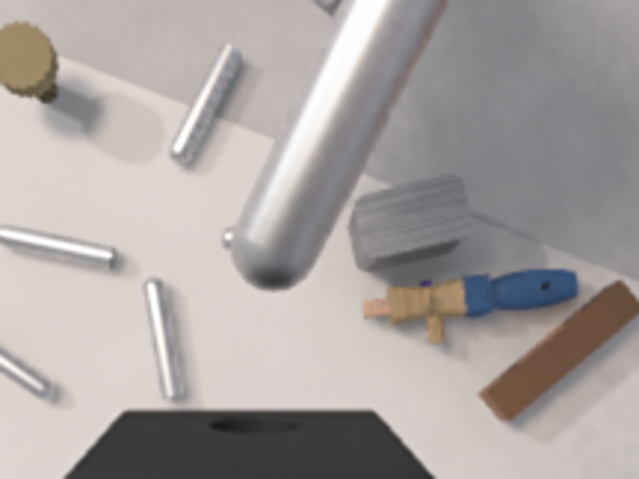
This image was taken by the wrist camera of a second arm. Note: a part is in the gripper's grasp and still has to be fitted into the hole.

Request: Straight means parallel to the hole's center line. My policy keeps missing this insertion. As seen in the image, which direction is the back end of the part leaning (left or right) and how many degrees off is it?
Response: Right, 27 degrees
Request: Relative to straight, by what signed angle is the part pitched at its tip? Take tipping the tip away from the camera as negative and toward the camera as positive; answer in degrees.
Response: -6°
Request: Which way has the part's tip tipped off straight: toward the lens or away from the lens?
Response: Away from the lens, by 6°.
